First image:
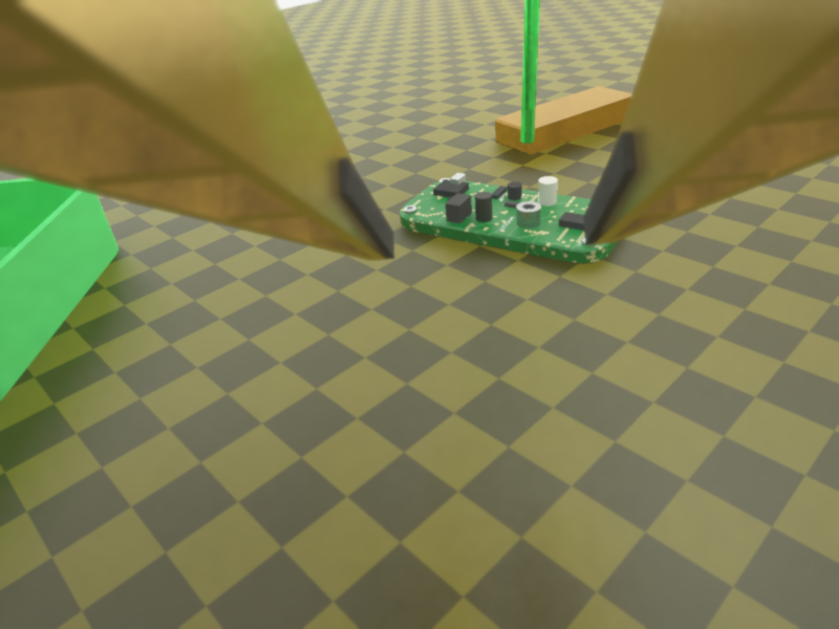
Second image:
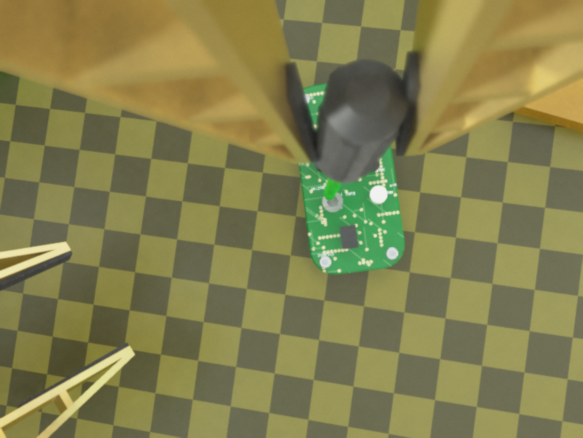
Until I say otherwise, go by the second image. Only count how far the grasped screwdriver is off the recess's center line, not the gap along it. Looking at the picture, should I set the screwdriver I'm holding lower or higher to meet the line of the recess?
lower
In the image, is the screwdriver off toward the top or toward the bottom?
Top
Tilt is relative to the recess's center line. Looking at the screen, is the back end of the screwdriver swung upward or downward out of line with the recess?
upward
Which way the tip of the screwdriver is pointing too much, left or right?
It points too much to the left.
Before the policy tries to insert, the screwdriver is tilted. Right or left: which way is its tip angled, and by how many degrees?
Left, 6 degrees
